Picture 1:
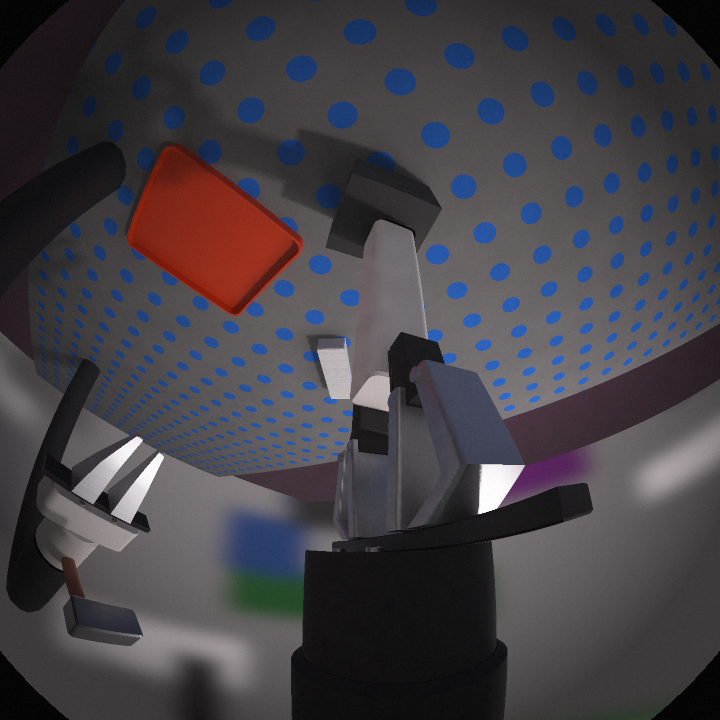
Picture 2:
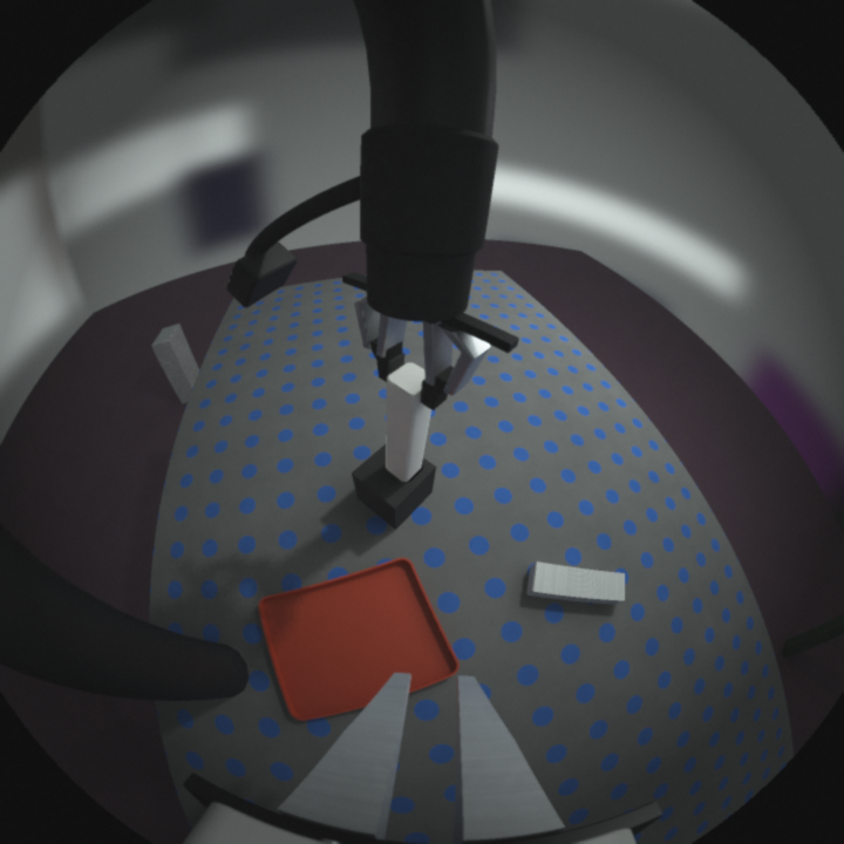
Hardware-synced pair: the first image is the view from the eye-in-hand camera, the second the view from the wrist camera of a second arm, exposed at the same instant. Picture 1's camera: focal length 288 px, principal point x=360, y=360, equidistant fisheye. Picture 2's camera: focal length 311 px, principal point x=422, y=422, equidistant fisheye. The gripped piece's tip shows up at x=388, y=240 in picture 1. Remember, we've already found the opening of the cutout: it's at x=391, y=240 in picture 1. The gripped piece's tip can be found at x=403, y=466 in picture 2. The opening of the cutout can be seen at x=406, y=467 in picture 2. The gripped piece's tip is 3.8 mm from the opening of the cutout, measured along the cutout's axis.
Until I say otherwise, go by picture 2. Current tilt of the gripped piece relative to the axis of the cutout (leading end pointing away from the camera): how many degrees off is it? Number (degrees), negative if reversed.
3
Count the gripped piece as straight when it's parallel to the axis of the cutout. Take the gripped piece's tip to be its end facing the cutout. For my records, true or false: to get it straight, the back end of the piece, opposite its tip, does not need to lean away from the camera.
False
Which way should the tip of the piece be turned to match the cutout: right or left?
Right
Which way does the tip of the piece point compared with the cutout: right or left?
Left
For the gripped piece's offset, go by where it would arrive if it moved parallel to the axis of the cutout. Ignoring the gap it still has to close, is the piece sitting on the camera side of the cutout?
Yes
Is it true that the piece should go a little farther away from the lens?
Yes
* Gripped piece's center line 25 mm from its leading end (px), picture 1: x=388, y=259
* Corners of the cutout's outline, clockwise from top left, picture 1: x=380, y=216, x=418, y=231, x=401, y=262, x=365, y=249
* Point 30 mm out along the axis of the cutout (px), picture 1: x=394, y=261
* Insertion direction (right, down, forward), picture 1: [0.03, -0.78, 0.63]
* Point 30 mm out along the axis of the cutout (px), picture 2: x=406, y=450
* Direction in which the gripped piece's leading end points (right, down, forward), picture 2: [-0.09, 0.63, 0.77]
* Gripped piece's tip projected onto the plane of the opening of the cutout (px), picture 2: x=403, y=468
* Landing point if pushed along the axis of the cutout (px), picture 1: x=388, y=237
